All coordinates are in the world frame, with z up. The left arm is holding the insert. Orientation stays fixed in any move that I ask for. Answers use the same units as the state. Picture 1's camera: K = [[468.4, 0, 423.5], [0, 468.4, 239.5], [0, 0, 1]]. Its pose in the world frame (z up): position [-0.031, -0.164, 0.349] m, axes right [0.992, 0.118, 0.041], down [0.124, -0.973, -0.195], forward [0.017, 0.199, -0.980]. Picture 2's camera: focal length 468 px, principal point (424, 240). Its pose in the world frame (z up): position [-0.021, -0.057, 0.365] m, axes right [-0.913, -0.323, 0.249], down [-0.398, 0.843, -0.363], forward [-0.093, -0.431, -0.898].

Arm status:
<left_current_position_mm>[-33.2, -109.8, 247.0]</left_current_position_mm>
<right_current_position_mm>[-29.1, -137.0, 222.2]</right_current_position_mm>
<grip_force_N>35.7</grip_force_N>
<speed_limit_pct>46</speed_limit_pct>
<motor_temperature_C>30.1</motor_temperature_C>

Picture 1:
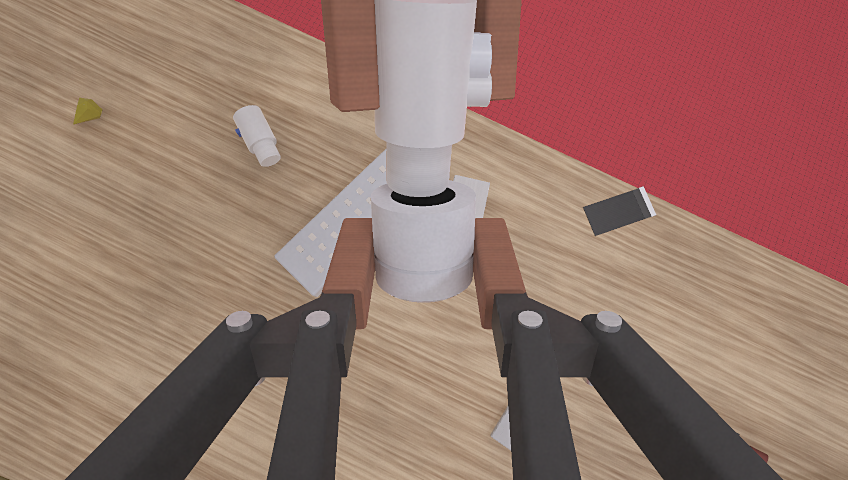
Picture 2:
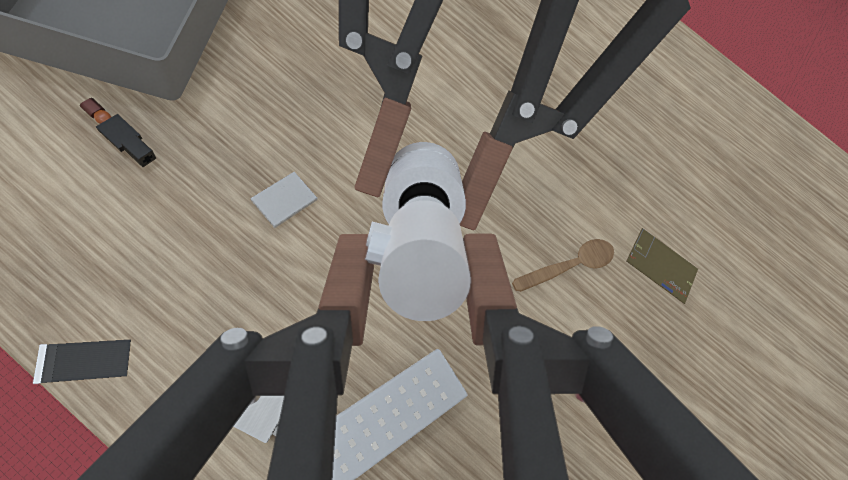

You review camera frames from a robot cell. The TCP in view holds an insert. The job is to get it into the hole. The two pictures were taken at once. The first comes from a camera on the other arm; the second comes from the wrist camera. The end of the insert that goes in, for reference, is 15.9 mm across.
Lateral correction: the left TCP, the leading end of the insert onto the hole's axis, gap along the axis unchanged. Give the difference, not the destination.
[1.6, -2.0, 3.0]
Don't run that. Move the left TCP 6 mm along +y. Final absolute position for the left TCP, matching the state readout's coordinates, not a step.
[-33.2, -103.8, 247.0]
